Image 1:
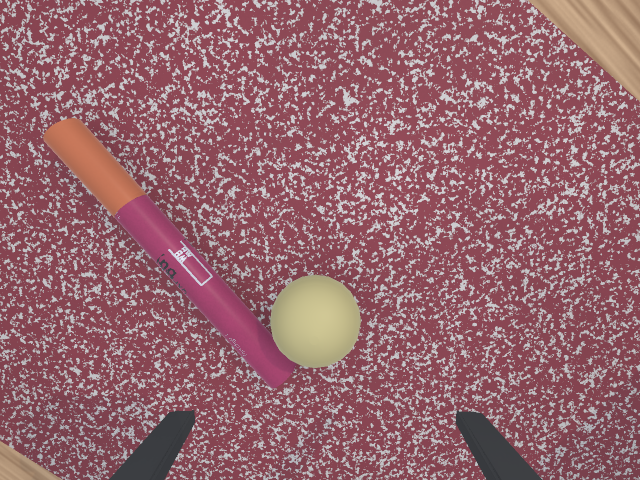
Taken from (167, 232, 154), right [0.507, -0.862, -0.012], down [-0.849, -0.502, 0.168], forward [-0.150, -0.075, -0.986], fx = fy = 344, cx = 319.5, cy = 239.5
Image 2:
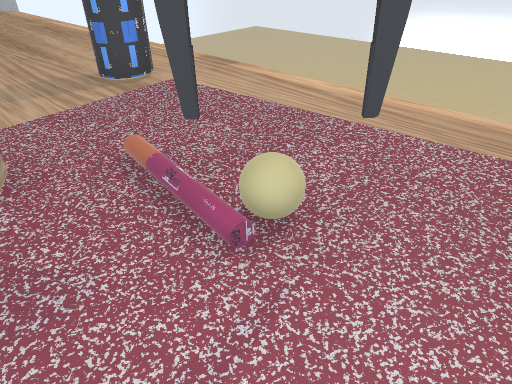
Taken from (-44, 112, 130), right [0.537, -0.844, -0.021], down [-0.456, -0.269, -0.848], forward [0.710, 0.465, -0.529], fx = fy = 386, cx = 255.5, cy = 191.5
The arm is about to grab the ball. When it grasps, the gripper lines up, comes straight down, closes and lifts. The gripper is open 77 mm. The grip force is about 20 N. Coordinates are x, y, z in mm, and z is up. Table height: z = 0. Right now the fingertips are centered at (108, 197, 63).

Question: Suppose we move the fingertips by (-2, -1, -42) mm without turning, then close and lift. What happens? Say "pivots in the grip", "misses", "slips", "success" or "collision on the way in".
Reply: slips

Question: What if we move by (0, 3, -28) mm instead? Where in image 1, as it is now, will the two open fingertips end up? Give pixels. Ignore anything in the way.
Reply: (214, 361) and (420, 362)

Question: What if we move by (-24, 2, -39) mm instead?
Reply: (198, 394) and (382, 394)

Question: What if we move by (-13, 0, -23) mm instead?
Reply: (202, 400) and (411, 401)

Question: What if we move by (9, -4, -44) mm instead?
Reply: (251, 332) and (435, 332)
